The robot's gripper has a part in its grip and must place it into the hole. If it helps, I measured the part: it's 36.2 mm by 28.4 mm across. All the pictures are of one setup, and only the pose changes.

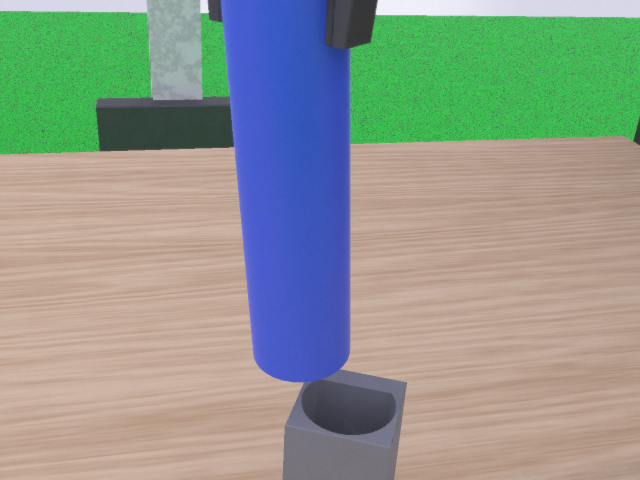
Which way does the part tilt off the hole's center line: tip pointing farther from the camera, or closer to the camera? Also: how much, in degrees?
5.1° farther
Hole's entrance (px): [348, 402]

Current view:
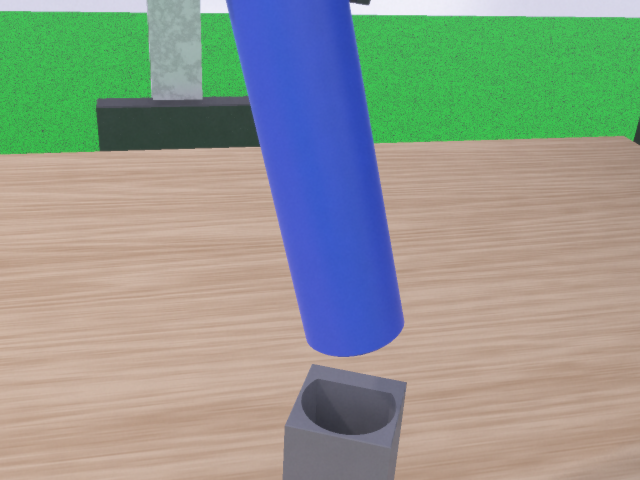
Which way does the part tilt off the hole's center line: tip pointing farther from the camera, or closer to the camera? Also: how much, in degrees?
1.8° closer
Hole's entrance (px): [348, 402]

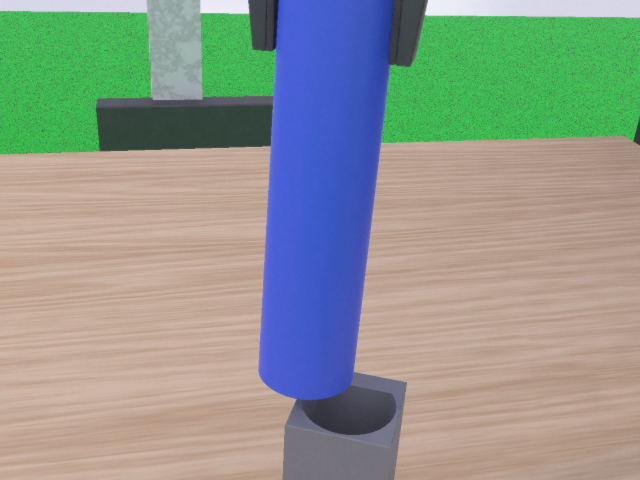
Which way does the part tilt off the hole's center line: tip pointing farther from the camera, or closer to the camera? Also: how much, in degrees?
3.2° closer
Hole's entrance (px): [348, 402]

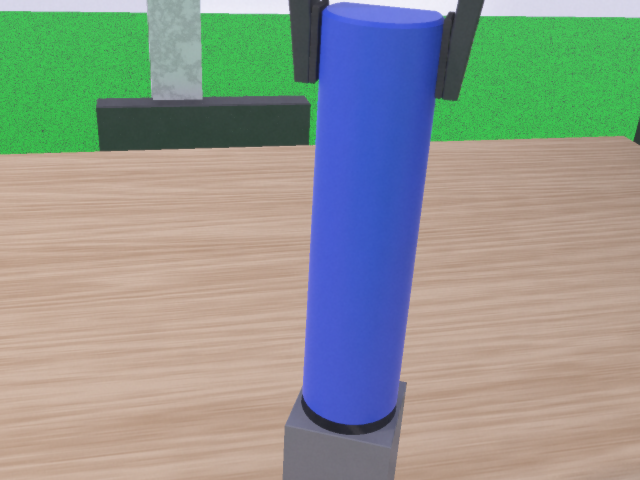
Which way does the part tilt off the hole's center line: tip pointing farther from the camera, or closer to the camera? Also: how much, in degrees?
0.2° farther
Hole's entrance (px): [348, 402]

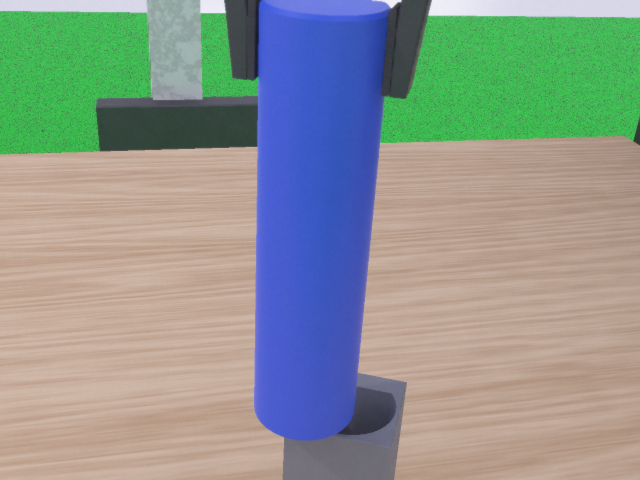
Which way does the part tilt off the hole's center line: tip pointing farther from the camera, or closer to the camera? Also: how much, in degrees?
1.2° farther
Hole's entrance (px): [348, 402]

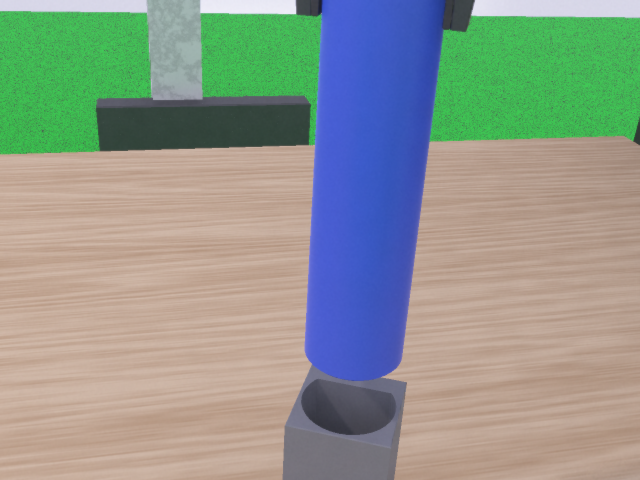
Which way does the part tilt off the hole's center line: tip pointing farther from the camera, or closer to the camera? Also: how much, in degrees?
0.0°
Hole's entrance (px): [348, 402]

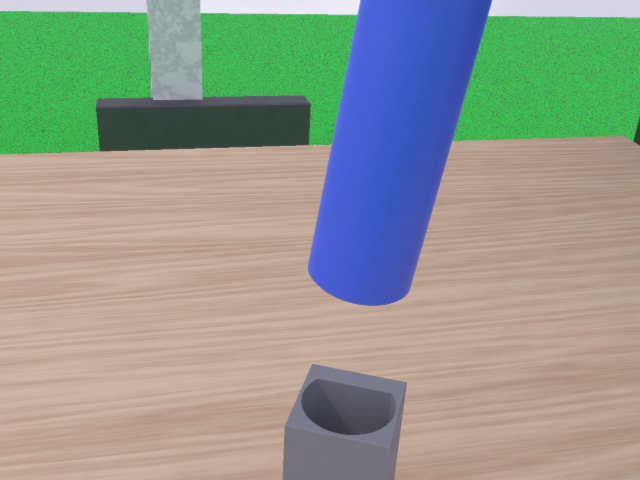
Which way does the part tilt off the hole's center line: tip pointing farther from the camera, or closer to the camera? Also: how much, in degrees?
2.0° farther
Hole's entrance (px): [348, 402]

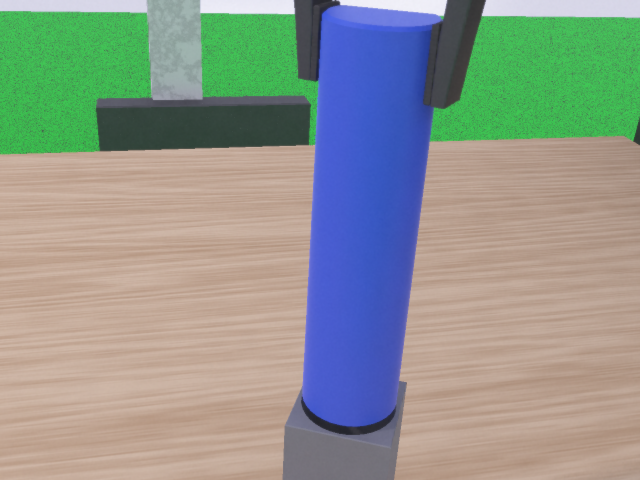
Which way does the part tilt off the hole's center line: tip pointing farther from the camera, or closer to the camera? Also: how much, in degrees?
0.0°
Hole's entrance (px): [348, 402]
